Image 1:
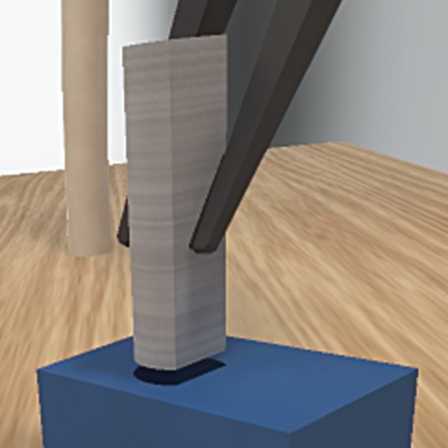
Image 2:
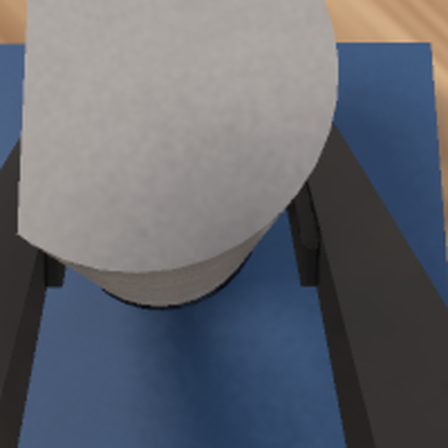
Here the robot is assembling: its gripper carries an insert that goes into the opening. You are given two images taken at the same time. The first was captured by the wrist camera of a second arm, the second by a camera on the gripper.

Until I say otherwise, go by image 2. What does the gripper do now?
It's lined up and straight, so push it straight in.

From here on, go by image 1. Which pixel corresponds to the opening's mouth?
(180, 370)

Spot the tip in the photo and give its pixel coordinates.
(180, 355)

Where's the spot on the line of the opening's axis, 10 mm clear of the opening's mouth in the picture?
(179, 341)

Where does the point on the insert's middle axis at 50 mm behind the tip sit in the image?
(177, 198)

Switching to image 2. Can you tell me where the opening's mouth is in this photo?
(162, 205)

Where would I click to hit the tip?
(160, 201)

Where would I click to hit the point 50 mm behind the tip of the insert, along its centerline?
(152, 151)

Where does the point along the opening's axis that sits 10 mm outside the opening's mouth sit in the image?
(161, 198)

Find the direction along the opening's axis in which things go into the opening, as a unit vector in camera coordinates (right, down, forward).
[-0.01, 0.33, 0.94]

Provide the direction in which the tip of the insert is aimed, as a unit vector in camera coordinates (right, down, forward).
[-0.01, 0.33, 0.94]

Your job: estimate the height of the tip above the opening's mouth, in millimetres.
5.2 mm

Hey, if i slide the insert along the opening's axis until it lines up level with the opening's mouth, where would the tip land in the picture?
(161, 204)

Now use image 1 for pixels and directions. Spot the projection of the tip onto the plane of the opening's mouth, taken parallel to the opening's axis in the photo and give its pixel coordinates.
(180, 370)
